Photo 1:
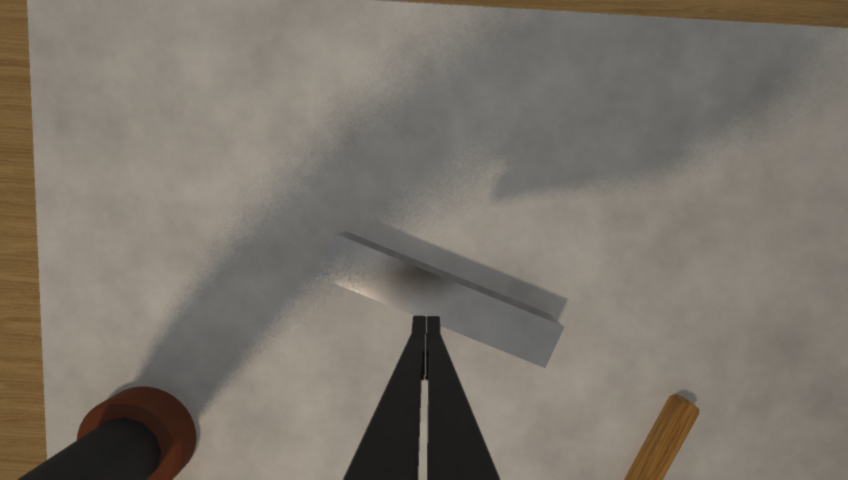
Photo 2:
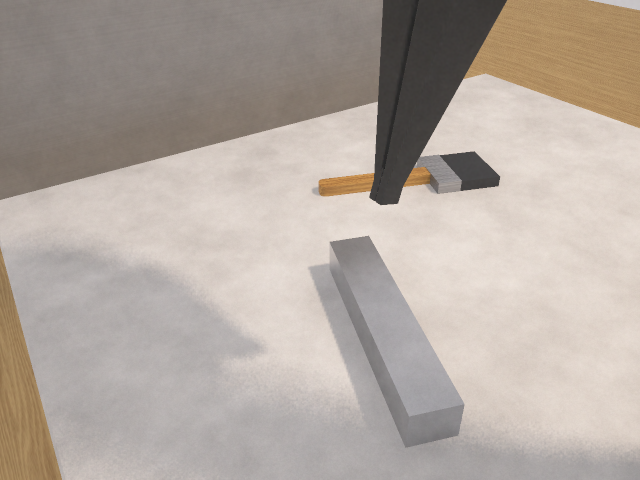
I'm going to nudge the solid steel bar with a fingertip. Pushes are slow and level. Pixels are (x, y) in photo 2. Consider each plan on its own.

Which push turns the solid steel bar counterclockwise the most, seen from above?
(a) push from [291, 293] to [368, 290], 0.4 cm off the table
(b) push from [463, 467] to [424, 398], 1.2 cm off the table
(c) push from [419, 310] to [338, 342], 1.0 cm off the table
(c)

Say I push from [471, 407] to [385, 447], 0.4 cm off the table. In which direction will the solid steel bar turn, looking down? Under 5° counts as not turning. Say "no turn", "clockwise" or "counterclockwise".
clockwise

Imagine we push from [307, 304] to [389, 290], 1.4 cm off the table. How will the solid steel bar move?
It slides, and turns clockwise by about 30° (seen from above).

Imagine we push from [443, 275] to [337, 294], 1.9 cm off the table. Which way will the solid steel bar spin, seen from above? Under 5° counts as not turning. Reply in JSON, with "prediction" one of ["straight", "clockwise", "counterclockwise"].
{"prediction": "counterclockwise"}

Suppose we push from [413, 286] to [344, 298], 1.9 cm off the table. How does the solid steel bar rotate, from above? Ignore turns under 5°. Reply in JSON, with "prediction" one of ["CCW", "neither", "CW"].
{"prediction": "CCW"}

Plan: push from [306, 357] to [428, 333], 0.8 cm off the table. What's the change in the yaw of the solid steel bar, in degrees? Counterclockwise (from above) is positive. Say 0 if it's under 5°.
32
